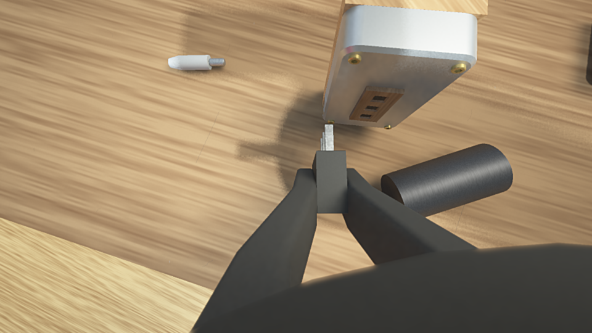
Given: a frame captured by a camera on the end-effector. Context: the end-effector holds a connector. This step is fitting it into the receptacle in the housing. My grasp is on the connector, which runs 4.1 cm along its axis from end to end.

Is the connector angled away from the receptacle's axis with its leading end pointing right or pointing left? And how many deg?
7.0° left

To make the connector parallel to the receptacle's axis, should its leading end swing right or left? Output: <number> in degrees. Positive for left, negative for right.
-7.0

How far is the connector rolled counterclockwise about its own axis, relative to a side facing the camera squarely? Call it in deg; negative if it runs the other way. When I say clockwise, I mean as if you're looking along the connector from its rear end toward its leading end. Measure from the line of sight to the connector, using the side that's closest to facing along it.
-6.3

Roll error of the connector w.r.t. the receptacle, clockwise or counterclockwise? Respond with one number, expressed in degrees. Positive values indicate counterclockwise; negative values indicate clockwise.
-0.5

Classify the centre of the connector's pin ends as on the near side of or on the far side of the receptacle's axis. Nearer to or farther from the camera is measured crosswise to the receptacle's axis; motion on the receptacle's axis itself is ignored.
far side
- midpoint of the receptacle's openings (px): x=372, y=108
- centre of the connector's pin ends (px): x=325, y=133
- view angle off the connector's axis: 73.2°
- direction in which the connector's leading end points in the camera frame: [0.00, -0.98, 0.18]
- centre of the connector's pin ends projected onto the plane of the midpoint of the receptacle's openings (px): x=328, y=110
